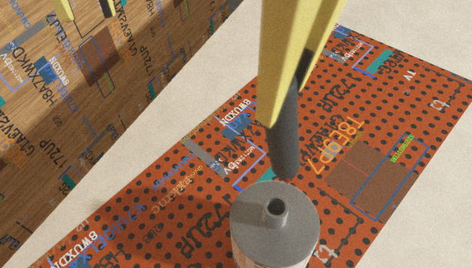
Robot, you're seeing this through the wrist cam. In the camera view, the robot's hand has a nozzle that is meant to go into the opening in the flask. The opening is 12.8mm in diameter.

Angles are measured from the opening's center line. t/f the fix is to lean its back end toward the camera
false
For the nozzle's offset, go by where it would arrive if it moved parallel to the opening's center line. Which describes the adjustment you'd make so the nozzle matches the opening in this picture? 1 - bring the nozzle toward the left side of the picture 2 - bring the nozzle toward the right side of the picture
1
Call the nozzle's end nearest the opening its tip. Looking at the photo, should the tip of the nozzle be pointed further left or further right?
It should be pointed further left.
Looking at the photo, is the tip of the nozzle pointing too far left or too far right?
It's pointing too far right.
